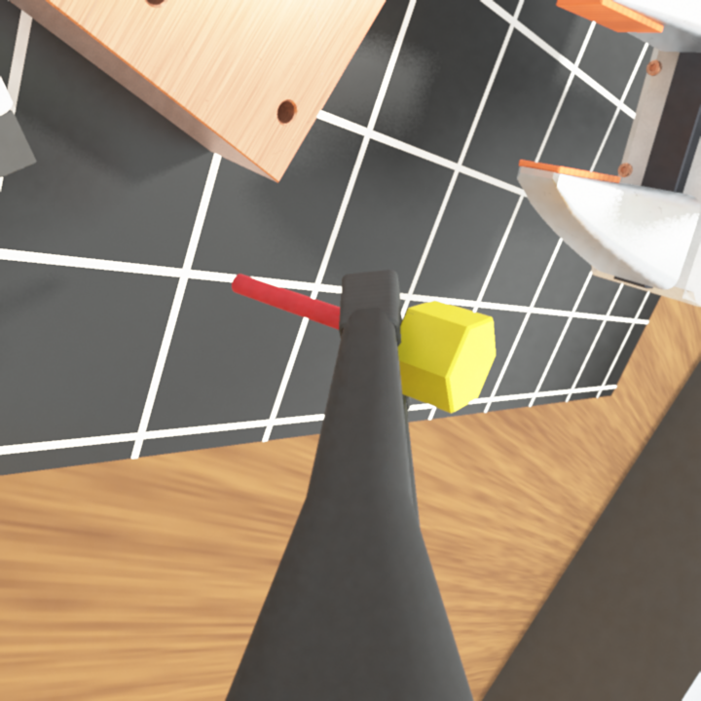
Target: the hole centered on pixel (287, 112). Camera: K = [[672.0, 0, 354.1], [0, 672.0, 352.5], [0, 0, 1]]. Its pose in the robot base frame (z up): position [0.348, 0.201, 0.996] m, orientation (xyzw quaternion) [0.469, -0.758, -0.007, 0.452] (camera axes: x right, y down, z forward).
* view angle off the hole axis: 40 degrees
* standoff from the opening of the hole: 6.9 mm

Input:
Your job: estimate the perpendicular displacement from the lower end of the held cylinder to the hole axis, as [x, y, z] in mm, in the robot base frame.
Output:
[28.0, -29.1, 0.0]
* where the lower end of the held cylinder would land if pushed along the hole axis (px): (221, 272)
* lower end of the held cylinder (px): (237, 283)

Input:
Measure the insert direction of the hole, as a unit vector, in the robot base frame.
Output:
[0.00, 0.00, -1.00]

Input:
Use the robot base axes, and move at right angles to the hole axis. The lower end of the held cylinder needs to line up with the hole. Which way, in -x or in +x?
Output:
+x
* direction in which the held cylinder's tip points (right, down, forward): [-0.79, -0.30, 0.53]
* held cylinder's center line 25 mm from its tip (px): (319, 311)

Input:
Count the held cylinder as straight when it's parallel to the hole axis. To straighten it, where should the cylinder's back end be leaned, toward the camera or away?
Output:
It should be leaned toward the camera.
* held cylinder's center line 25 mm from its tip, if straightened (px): (305, 326)
